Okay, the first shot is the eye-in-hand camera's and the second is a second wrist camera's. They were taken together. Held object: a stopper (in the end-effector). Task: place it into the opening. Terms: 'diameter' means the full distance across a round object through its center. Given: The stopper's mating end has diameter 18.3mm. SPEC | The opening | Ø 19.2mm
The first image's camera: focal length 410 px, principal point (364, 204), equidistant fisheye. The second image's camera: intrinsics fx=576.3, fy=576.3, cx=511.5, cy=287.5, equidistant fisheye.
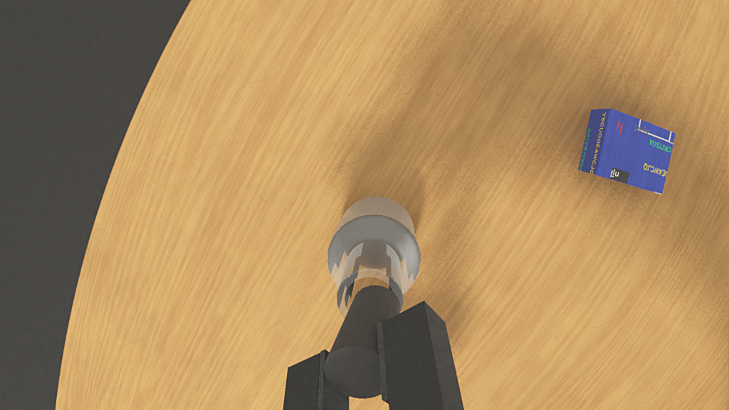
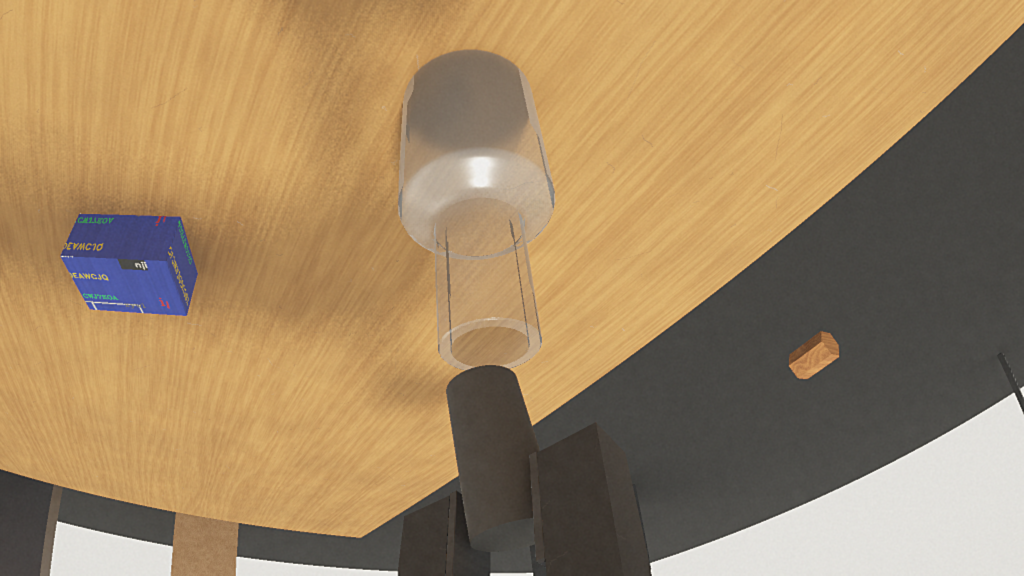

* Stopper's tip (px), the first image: (376, 306)
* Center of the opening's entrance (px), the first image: (369, 300)
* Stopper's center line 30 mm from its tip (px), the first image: (362, 357)
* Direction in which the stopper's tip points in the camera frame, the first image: [0.16, -0.29, 0.94]
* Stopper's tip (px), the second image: (481, 386)
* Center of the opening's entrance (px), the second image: (490, 348)
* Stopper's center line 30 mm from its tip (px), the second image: (509, 502)
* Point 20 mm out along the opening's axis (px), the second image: (498, 424)
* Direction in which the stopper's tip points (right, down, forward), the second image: [-0.22, -0.72, 0.66]
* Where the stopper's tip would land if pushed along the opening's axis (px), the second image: (478, 352)
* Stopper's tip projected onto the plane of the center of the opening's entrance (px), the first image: (377, 295)

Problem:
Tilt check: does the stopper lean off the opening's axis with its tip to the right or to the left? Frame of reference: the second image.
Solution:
Left

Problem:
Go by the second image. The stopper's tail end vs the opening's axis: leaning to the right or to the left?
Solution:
Right

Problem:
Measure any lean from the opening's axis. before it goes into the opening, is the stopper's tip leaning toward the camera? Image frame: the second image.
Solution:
no

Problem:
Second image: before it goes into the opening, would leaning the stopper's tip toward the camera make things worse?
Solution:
no
